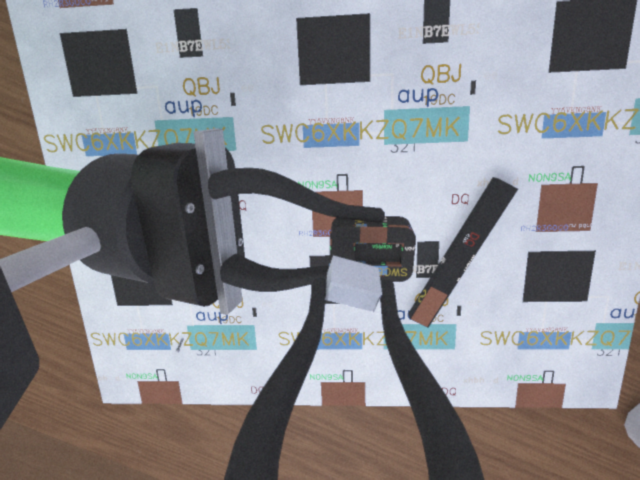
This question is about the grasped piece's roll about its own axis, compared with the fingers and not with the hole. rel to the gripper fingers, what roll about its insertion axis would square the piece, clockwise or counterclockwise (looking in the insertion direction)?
counterclockwise
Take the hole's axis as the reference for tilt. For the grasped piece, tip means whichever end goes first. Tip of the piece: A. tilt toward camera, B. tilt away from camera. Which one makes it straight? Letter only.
B
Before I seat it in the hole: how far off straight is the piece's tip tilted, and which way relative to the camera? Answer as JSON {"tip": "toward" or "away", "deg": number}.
{"tip": "toward", "deg": 6}
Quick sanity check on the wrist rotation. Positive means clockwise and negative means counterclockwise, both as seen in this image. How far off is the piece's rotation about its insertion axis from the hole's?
16°
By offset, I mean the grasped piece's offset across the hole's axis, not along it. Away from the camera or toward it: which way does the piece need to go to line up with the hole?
toward
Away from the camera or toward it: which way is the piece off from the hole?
away
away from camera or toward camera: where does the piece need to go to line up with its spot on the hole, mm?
toward camera, 1.4 mm
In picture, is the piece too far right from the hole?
No
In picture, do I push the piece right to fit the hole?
Yes
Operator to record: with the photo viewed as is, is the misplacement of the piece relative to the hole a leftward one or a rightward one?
Leftward
